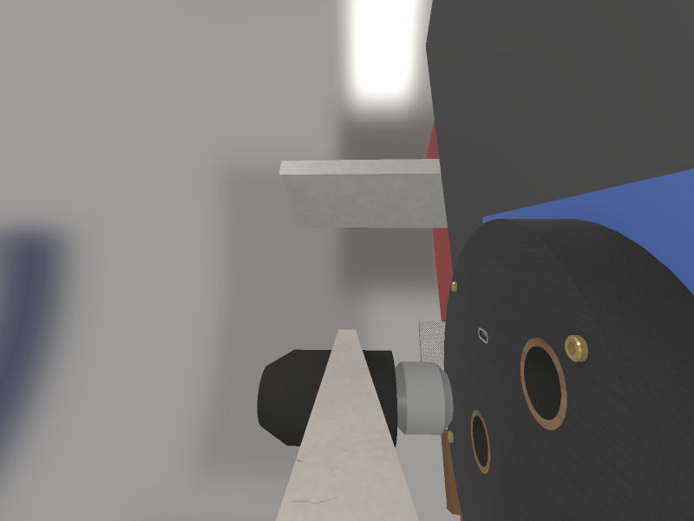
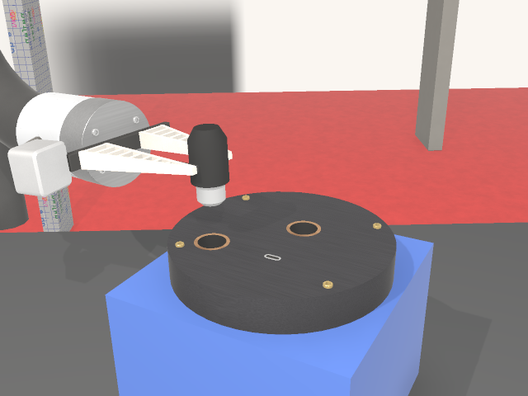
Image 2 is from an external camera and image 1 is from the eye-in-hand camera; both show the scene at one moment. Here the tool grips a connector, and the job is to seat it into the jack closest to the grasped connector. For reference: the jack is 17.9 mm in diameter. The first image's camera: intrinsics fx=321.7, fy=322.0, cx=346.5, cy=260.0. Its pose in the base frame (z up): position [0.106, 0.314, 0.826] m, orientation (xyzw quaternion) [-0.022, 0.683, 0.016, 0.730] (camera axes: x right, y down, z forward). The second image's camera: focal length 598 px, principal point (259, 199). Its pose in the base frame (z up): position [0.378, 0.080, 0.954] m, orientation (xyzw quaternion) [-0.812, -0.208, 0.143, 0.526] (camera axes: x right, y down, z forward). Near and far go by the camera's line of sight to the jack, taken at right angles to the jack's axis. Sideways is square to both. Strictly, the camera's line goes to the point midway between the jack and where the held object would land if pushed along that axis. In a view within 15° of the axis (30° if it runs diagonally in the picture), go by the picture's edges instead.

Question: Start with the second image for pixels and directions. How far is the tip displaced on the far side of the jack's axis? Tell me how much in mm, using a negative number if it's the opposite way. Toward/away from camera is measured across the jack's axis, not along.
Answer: 4.4
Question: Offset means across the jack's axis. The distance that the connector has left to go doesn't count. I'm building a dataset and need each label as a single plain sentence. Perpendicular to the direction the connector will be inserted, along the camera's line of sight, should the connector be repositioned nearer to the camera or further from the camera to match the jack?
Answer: It should be repositioned nearer to the camera.
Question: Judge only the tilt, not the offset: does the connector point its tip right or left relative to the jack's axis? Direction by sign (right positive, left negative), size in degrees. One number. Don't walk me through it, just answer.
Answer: 1
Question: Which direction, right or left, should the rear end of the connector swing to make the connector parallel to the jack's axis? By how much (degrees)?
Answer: 1 deg right
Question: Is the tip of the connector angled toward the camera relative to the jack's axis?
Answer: yes
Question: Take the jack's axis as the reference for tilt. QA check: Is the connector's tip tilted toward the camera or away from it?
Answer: The tip is tilted 2° toward the camera.
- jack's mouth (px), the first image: (540, 381)
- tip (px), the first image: (446, 397)
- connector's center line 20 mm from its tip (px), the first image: (369, 396)
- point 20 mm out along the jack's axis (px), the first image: (461, 378)
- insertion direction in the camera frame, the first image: [1.00, 0.01, -0.07]
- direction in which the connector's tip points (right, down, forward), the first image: [1.00, 0.00, -0.03]
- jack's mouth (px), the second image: (211, 241)
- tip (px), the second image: (211, 202)
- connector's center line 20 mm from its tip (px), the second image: (209, 171)
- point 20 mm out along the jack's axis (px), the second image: (210, 212)
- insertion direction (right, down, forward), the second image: [0.01, 0.91, 0.41]
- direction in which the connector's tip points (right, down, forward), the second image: [0.04, 0.92, 0.38]
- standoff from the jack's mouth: 24.3 mm
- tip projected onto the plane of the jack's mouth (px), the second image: (213, 238)
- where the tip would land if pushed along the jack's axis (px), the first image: (543, 400)
